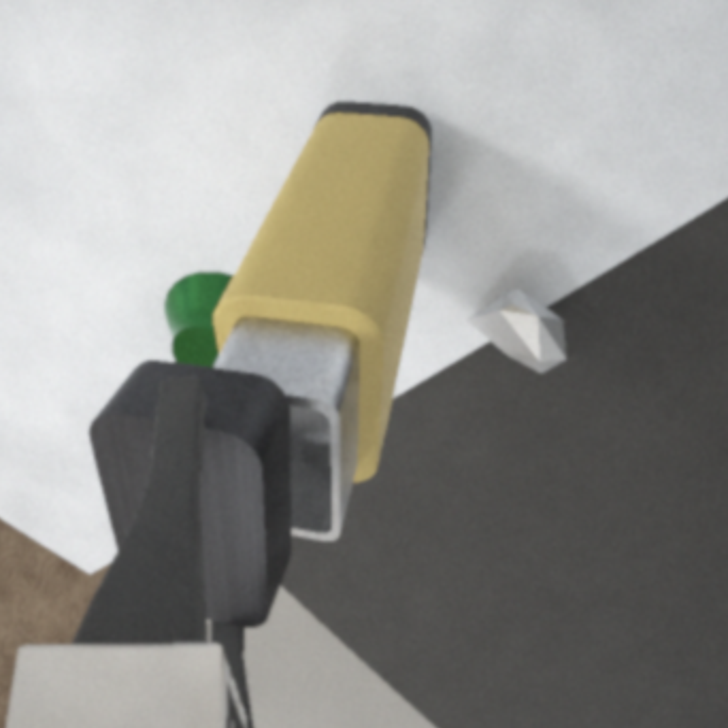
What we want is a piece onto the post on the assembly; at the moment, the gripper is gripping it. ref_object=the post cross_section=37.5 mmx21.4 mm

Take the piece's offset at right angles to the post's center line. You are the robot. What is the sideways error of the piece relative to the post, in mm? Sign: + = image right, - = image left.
-9 mm

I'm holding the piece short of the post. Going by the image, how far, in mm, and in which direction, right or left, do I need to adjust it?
9 mm, right

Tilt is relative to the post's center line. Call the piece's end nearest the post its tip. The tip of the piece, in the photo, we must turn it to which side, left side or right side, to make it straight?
left

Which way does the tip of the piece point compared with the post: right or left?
Right

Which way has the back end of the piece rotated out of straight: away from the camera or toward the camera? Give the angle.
Toward the camera, 10.1°

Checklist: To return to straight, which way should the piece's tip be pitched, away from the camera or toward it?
The tip should be pitched 10.1° toward the camera.
